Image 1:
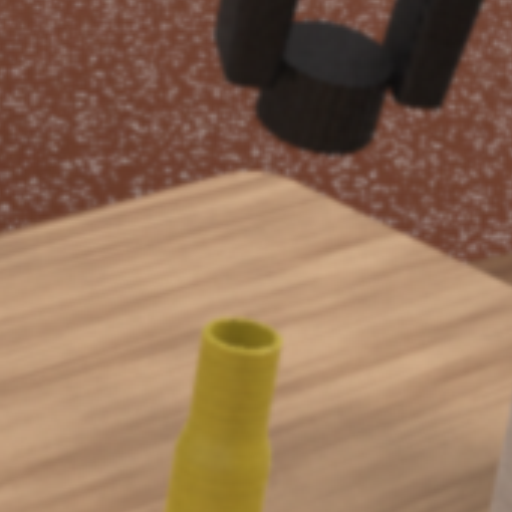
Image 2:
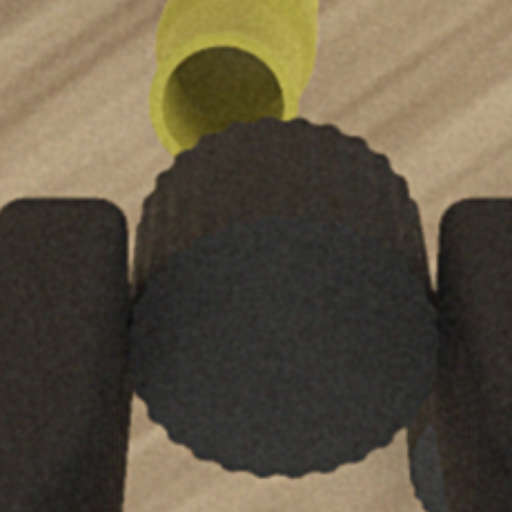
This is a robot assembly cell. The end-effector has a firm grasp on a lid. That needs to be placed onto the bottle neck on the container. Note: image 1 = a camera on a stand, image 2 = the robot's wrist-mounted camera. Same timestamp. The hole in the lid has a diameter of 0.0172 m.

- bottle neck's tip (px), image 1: (242, 334)
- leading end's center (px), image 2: (279, 244)
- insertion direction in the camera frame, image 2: [0.05, -0.29, 0.95]
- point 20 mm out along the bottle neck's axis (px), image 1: (258, 237)
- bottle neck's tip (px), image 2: (222, 105)
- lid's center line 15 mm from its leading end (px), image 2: (283, 351)
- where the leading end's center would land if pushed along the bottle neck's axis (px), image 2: (291, 101)
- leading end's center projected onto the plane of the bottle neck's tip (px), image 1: (277, 334)

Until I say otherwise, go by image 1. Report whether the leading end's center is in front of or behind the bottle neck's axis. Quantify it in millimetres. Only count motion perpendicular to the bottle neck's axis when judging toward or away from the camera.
behind, 2.3 mm

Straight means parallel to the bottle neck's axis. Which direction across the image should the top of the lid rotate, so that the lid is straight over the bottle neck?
Left

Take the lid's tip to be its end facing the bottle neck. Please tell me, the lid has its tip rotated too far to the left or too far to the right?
Too far to the left.
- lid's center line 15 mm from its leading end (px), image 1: (334, 53)
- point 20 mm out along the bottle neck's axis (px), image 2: (210, 162)
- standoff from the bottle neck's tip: 43.8 mm

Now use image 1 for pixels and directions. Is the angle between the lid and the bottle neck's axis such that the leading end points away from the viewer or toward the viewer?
away

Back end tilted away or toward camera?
toward
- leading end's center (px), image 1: (314, 121)

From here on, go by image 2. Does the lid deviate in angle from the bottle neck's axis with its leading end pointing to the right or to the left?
left

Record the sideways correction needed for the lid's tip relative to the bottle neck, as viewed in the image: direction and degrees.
Right, 4°

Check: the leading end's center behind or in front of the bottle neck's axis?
in front

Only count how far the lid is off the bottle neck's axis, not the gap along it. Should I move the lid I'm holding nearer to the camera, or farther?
I should move it farther.
